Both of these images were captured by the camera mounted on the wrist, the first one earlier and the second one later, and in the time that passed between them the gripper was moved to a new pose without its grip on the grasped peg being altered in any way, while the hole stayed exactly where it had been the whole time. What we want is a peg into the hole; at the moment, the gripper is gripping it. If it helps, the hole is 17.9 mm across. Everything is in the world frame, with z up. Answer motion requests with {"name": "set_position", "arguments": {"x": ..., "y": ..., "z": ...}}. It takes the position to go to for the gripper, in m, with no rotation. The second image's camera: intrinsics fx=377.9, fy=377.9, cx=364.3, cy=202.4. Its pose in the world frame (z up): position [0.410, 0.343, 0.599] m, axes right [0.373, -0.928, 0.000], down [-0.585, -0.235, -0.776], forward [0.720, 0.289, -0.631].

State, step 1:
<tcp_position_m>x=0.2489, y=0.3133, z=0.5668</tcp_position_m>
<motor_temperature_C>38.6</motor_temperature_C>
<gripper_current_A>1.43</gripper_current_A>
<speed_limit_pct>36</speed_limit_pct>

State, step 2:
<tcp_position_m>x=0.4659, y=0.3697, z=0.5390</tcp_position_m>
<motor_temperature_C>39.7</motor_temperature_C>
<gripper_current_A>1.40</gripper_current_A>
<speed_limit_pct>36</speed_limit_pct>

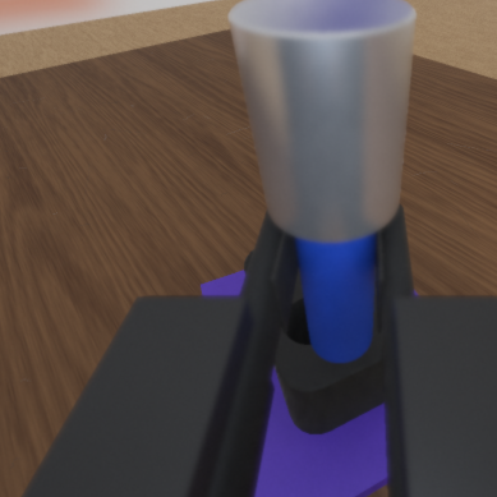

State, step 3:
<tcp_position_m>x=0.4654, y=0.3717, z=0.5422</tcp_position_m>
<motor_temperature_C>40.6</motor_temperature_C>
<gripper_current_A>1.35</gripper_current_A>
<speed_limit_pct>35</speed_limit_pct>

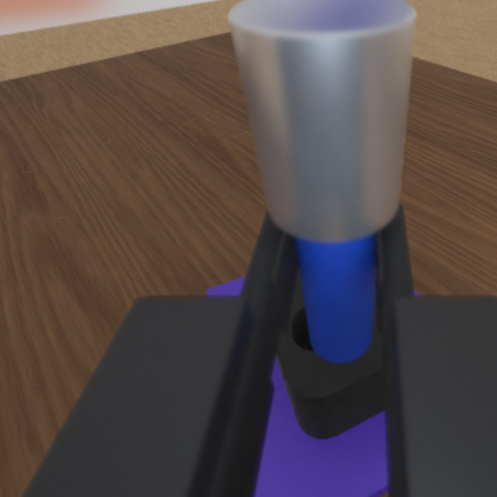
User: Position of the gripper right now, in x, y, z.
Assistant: x=0.4654, y=0.3717, z=0.5422

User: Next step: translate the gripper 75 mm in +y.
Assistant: {"name": "set_position", "arguments": {"x": 0.4654, "y": 0.4467, "z": 0.5422}}
